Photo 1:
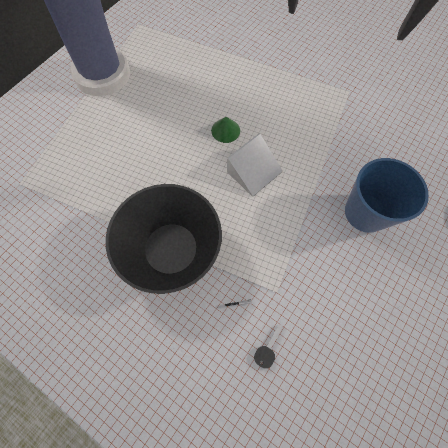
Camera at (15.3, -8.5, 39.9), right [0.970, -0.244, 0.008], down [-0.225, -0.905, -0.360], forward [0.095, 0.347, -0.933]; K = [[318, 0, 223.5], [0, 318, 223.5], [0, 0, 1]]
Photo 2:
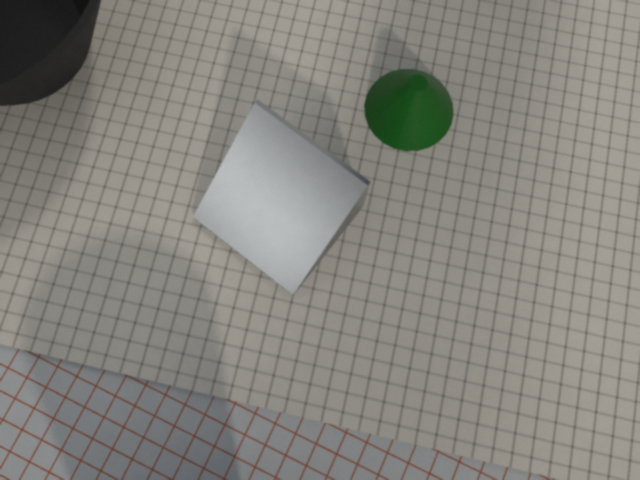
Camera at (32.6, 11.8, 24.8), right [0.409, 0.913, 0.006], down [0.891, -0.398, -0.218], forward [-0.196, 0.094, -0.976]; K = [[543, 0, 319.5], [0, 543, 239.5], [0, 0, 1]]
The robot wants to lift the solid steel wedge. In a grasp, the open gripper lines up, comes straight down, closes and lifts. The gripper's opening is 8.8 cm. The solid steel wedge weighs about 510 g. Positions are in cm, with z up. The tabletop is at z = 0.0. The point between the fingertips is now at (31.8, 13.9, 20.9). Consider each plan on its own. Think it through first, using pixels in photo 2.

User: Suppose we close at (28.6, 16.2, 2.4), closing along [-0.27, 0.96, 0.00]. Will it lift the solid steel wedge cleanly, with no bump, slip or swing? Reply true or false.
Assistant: Open fingertips: (291, 297) and (447, 167)
Their height above the table: 2.4 cm
Way in: clear.
Between the pads: nothing. They close 0.2 cm to the side of it.
Answer: false

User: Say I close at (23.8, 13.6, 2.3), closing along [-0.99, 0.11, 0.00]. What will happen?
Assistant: Open fingertips: (243, 69) and (300, 250)
Their height above the table: 2.3 cm
Way in: clear.
The fingers overlap it by 1.4 cm from their tips.
They meet a corner or a slope.
That's too steep for friction to hold.
Answer: It slips out of the fingers as they lift.
